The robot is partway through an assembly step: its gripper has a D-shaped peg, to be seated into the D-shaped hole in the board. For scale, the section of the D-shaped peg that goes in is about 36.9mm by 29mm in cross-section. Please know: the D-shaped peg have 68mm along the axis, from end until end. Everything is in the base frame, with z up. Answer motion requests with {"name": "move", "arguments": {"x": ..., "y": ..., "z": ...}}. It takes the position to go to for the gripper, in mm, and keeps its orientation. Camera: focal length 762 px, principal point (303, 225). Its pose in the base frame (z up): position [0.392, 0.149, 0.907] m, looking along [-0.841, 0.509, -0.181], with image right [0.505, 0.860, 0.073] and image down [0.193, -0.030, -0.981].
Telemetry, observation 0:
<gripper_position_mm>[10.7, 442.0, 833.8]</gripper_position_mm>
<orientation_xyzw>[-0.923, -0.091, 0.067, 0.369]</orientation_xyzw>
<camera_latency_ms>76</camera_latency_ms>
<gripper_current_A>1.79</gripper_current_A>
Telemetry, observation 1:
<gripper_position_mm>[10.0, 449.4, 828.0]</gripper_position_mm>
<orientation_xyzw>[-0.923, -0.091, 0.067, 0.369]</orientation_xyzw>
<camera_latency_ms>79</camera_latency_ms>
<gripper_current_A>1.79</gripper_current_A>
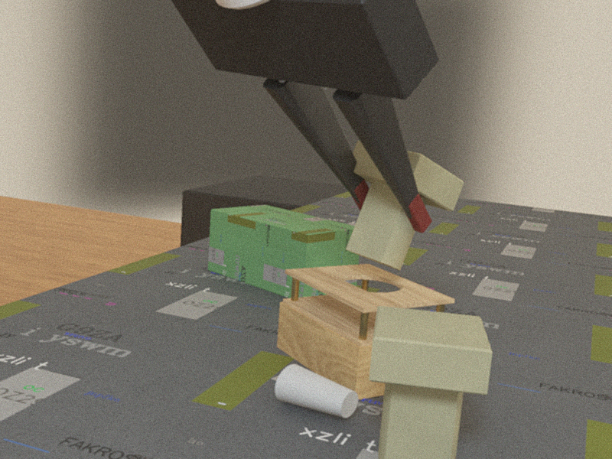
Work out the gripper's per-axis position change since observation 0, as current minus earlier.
[-0.7, 7.4, -5.8]
